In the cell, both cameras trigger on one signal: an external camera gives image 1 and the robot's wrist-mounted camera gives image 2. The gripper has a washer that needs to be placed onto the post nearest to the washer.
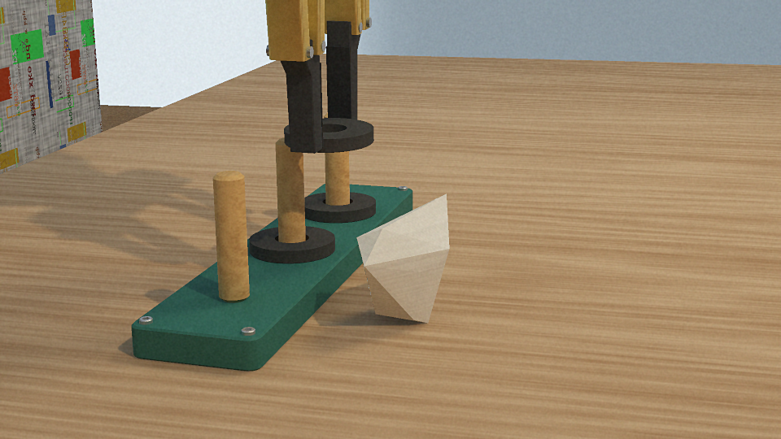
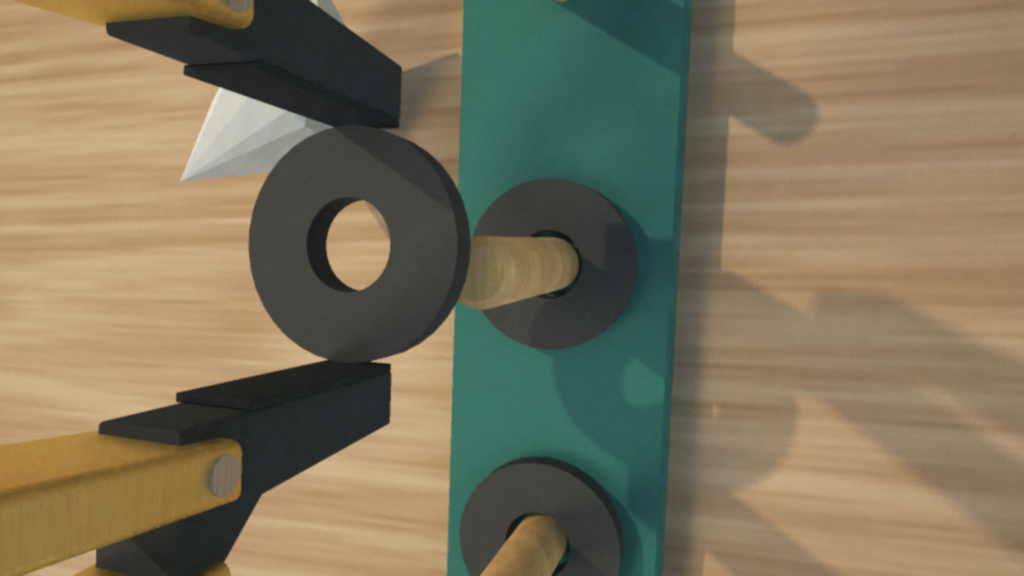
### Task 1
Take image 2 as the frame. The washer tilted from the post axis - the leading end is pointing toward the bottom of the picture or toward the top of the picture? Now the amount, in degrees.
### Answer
down, 2 degrees
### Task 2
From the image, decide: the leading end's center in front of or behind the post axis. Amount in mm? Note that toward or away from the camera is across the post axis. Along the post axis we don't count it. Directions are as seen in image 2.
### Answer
behind, 19.9 mm
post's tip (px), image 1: (288, 139)
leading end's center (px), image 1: (329, 141)
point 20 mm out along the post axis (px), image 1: (287, 95)
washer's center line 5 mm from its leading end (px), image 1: (329, 130)
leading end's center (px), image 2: (365, 245)
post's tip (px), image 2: (477, 273)
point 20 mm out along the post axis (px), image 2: (426, 279)
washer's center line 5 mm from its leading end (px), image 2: (350, 244)
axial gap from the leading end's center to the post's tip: 0.9 mm
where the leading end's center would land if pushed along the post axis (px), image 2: (368, 245)
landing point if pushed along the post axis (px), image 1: (329, 143)
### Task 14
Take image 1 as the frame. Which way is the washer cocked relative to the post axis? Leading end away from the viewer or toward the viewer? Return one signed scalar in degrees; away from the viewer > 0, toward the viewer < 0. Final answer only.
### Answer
+2
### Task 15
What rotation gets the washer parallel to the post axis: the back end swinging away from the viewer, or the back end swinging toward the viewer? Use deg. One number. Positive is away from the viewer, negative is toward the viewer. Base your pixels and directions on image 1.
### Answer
+2
